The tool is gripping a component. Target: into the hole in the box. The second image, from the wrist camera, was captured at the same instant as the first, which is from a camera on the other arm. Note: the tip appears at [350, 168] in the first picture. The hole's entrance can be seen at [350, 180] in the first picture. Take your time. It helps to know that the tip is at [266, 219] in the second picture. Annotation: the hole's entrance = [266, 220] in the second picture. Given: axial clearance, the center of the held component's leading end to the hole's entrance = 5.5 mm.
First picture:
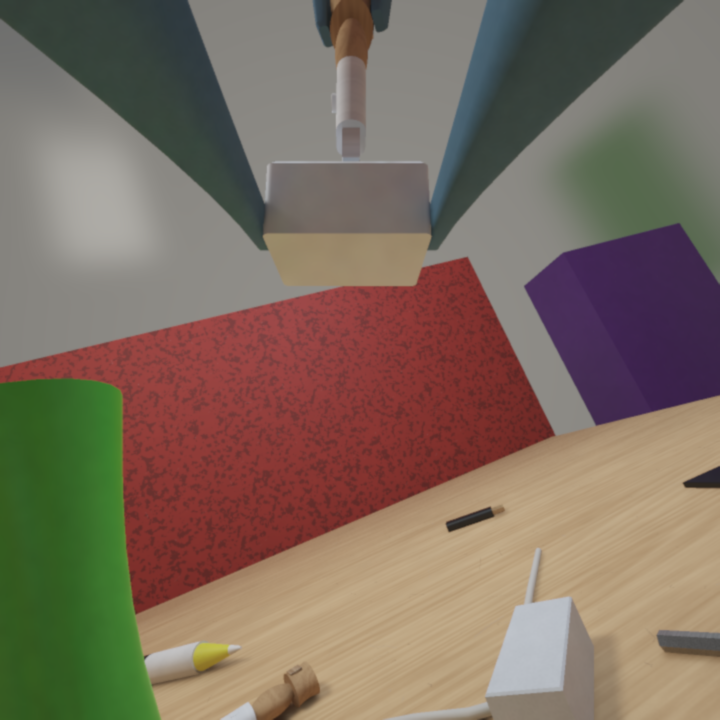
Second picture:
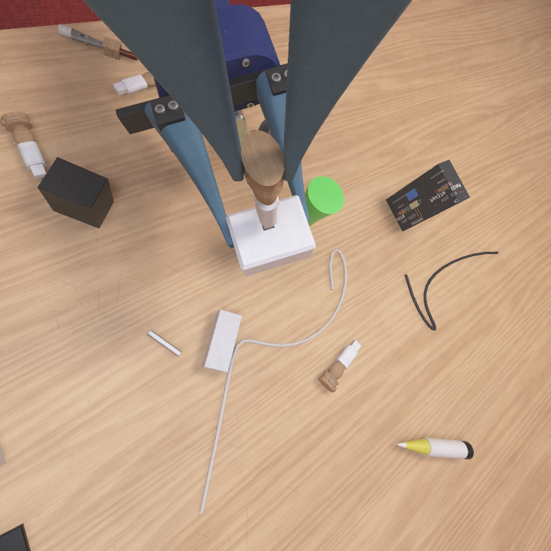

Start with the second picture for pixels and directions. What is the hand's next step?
Shift the component 1.8 mm to the far side. Then slide it straight in.
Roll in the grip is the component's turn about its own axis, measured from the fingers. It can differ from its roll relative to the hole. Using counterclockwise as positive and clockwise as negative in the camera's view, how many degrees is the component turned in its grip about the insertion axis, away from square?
+18°
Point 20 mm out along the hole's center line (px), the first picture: [350, 121]
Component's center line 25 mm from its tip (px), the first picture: [351, 96]
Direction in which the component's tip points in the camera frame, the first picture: [0.00, 0.97, -0.23]
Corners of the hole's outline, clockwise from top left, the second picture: [257, 212], [268, 209], [274, 227], [263, 230]
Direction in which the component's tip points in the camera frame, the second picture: [0.00, 0.17, 0.99]
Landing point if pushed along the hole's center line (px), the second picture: [267, 223]
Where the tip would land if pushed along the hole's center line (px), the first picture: [350, 184]
